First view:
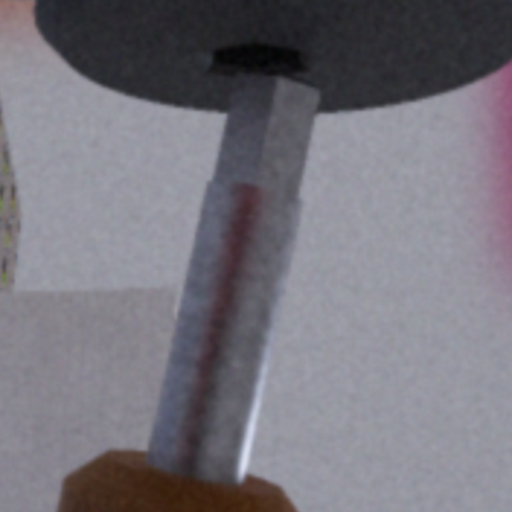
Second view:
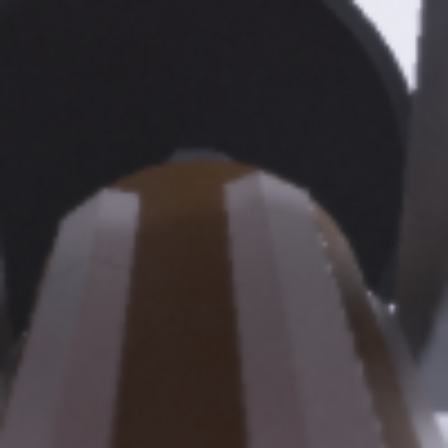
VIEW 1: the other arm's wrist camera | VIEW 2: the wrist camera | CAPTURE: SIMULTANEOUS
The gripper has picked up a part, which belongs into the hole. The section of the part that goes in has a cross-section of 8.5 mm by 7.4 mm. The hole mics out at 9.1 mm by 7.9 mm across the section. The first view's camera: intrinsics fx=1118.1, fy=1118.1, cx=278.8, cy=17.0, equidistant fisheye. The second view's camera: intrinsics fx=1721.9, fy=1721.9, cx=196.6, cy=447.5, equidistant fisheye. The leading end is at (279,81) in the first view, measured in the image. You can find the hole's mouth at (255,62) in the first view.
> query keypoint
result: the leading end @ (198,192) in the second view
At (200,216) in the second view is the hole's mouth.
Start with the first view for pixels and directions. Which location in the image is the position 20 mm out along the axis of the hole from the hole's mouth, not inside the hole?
(258,288)

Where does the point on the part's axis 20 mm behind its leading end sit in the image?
(231,305)

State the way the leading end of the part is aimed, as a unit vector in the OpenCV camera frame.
[0.21, -0.94, 0.27]

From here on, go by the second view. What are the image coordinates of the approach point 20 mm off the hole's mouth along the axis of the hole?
(181,219)

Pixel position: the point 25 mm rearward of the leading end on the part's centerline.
(200,270)

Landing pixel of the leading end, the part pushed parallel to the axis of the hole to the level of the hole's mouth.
(199,192)

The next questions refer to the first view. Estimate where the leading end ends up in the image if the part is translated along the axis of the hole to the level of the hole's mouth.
(279,62)

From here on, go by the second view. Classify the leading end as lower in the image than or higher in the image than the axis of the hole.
Higher

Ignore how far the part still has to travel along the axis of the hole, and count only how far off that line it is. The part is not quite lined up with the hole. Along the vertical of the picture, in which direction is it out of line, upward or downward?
Upward

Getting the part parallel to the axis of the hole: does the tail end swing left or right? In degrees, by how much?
4° left

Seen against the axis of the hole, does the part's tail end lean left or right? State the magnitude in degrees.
4° right

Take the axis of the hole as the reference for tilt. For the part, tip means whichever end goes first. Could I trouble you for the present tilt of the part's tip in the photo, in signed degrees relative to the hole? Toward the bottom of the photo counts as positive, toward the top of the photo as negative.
-13°

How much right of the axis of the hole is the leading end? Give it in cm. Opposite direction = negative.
0.0
